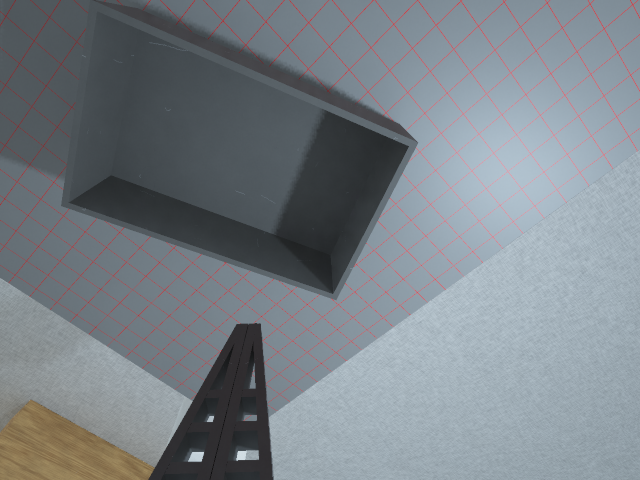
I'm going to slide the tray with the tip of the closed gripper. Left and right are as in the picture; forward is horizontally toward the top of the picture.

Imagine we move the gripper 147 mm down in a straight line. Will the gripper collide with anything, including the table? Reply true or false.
false
